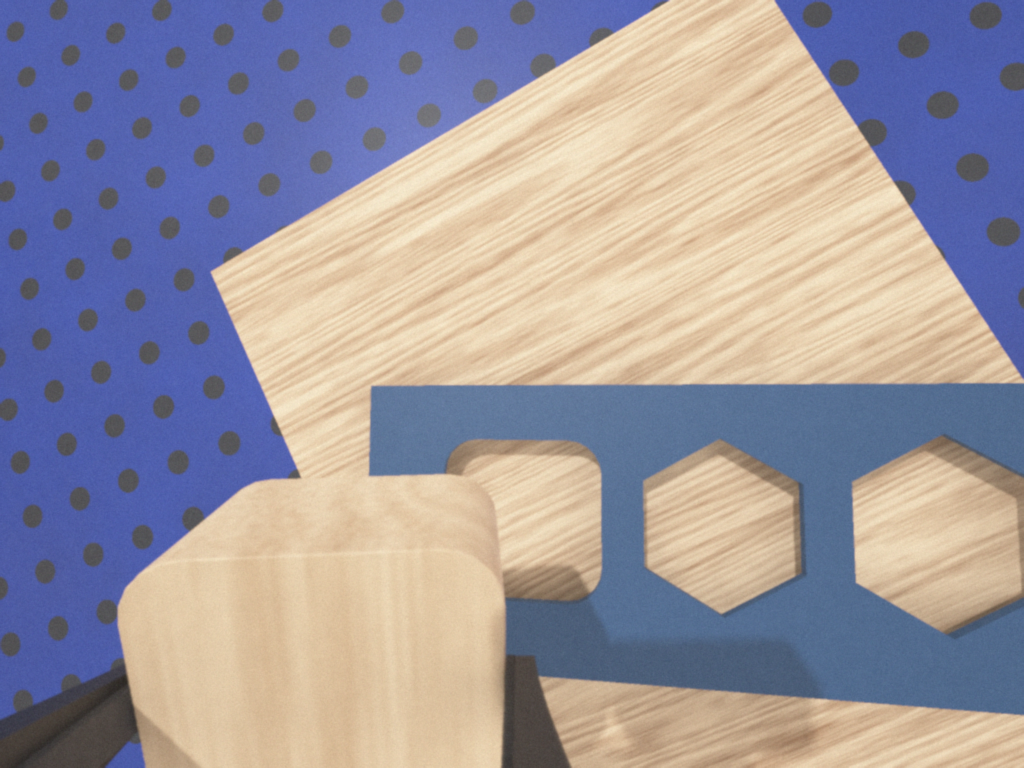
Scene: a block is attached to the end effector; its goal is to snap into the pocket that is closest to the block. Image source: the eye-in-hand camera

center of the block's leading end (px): (369, 596)
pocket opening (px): (520, 520)
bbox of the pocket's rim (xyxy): [442, 439, 602, 606]
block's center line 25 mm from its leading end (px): (332, 701)
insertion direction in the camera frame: [0.13, 0.06, 0.99]
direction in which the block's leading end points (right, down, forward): [-0.08, -0.20, 0.98]
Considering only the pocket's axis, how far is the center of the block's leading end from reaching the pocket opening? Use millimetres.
Hard to tell when looking along the axis: probably 70 to 89 mm. A look from the side would settle it.
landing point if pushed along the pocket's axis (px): (460, 516)
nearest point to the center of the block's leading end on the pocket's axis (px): (477, 605)
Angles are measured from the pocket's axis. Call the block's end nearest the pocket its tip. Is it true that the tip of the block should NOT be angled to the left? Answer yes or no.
yes
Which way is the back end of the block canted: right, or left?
It's canted right.
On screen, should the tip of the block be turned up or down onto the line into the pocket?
down
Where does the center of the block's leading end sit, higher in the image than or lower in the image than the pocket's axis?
higher
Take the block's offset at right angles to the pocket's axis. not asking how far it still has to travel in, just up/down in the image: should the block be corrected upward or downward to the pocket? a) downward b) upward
a
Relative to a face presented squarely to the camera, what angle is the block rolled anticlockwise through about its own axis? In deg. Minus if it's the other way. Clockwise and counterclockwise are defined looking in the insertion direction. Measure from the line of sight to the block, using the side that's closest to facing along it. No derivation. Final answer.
20
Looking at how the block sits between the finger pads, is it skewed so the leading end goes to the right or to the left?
left
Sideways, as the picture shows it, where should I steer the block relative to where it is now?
Further right
